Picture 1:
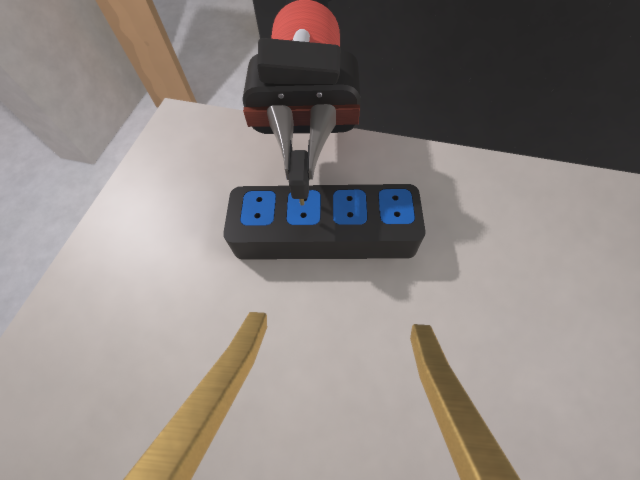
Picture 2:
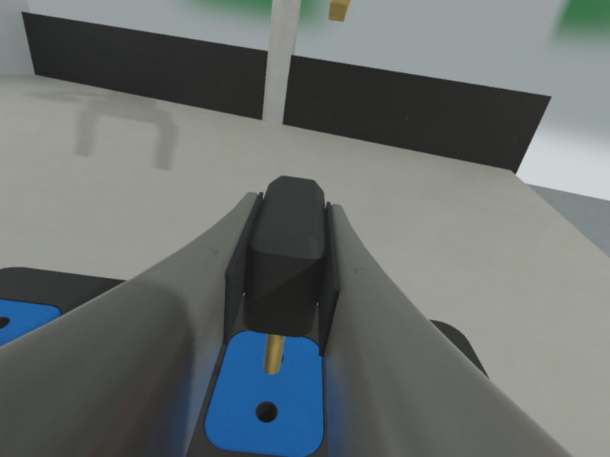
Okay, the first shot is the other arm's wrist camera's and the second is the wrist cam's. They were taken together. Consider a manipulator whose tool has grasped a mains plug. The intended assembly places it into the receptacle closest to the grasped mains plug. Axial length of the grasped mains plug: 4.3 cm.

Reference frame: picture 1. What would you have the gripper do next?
It's lined up and straight, so guide it straight in.
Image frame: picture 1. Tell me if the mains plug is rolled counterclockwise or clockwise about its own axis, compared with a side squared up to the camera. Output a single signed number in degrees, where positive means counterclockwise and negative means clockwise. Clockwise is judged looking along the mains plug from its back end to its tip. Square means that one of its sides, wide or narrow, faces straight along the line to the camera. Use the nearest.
-9
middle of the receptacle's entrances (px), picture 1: (303, 206)
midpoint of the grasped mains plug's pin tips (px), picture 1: (302, 195)
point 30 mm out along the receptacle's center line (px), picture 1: (301, 188)
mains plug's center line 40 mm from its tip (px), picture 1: (298, 167)
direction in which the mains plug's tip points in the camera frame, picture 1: [0.04, 0.47, 0.88]
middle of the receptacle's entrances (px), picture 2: (270, 382)
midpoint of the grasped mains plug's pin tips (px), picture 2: (275, 340)
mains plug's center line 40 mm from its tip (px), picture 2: (293, 212)
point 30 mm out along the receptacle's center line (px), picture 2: (281, 308)
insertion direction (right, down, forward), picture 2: [-0.14, 0.88, 0.46]
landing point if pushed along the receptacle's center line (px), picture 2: (269, 383)
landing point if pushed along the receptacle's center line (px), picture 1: (304, 206)
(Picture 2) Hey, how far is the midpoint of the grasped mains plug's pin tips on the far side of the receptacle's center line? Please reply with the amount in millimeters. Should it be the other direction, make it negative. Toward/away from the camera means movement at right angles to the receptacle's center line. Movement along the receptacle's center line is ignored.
-0.5
